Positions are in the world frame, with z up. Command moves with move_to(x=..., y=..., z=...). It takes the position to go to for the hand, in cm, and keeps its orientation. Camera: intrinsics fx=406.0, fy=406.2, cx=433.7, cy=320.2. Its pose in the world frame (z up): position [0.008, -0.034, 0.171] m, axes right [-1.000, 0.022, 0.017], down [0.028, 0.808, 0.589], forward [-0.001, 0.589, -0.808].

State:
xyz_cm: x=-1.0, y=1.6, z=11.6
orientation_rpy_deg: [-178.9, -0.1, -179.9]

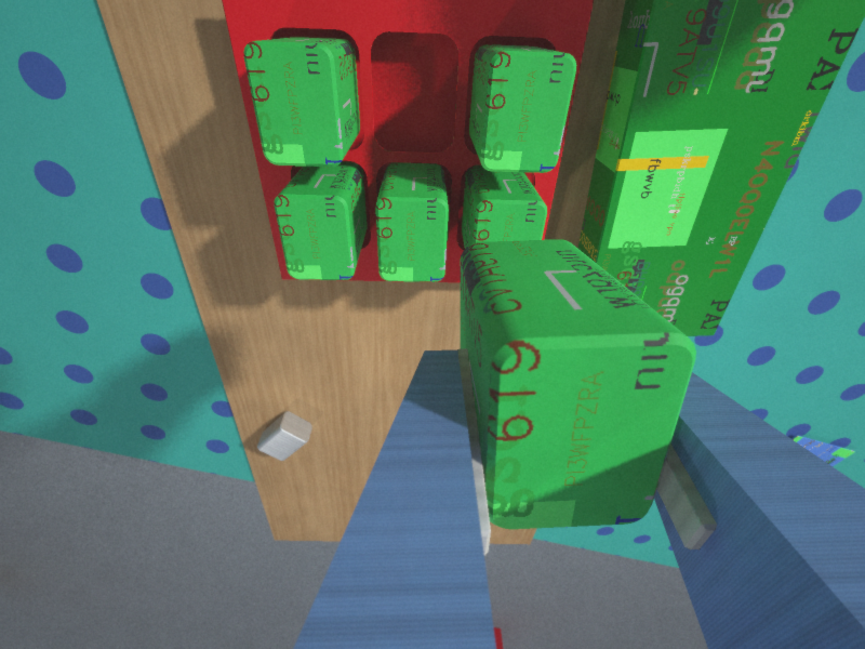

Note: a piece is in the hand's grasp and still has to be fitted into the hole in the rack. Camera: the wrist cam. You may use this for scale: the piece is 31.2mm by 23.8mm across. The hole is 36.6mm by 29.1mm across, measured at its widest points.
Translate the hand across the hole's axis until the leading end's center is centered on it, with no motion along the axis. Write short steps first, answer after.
Now at x=-1.0, y=1.6, z=11.6
Move by x=2.2, y=-3.0, z=0.0
x: -1.0 + 2.2 = 1.2
y: 1.6 - 3.0 = -1.4
z: 11.6 + 0.0 = 11.6
So: move_to(x=1.2, y=-1.4, z=11.6)
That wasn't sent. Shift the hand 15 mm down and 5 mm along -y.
move_to(x=-1.0, y=1.1, z=10.1)
